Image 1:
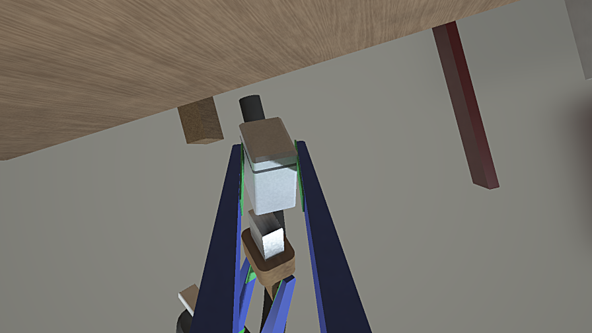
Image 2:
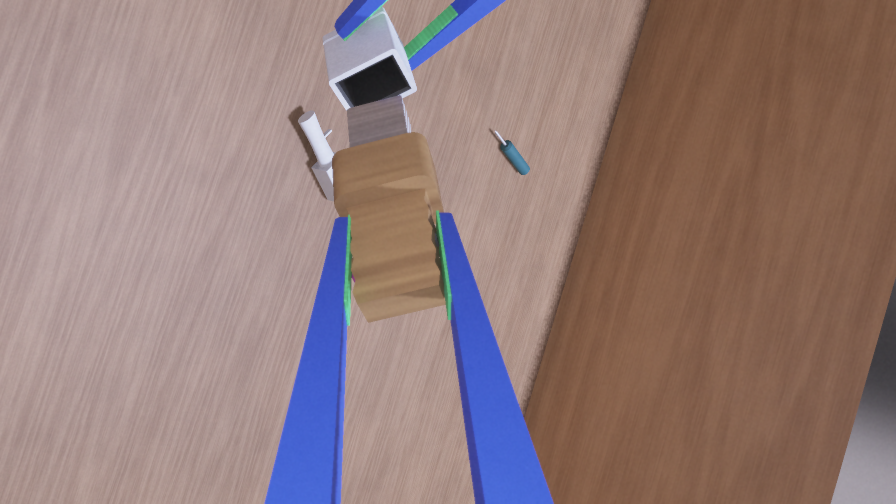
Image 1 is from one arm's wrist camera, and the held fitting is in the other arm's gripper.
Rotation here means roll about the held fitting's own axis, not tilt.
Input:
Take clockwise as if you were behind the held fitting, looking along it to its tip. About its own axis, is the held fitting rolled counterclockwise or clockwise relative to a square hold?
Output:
counterclockwise
